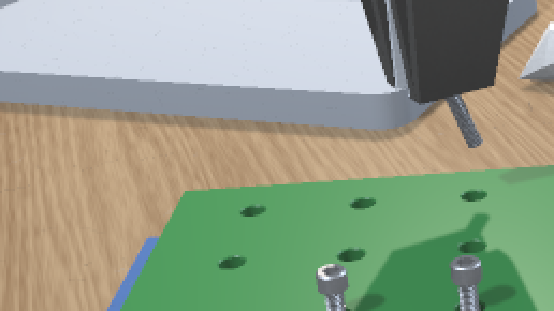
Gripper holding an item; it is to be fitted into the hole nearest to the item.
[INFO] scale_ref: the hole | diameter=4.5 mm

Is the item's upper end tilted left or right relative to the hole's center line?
left

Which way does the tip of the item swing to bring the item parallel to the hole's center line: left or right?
left

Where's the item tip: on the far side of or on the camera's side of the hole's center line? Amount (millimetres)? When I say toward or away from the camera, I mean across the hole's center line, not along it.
1.2 mm to the far side

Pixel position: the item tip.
(475, 144)

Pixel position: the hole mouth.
(473, 195)

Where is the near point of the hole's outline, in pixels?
(474, 200)

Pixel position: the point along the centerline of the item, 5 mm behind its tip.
(464, 120)

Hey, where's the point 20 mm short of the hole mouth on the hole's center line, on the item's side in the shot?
(464, 91)

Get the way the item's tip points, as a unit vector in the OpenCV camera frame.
[0.41, 0.83, 0.39]

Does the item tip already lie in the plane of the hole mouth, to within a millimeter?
no

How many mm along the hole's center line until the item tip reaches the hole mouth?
9.4 mm

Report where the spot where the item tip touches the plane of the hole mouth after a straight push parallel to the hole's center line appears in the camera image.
(480, 191)
